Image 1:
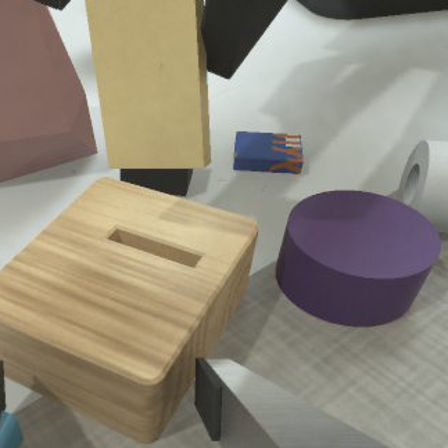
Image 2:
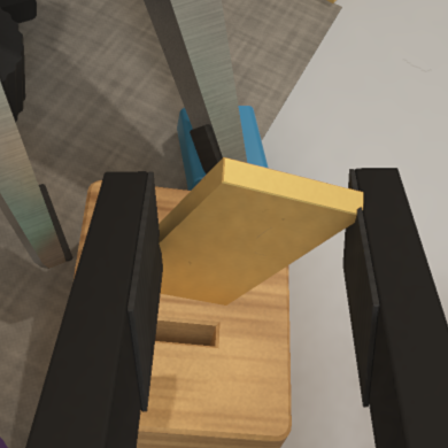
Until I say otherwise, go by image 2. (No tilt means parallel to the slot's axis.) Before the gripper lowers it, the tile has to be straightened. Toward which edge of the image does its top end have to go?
Left

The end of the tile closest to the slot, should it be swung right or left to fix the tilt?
It should be swung right.

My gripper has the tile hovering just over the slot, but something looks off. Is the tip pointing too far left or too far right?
Too far left.

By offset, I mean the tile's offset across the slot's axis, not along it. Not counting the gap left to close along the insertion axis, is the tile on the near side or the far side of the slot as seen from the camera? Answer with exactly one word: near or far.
near

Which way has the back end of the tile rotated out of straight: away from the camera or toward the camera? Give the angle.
Toward the camera, 10°
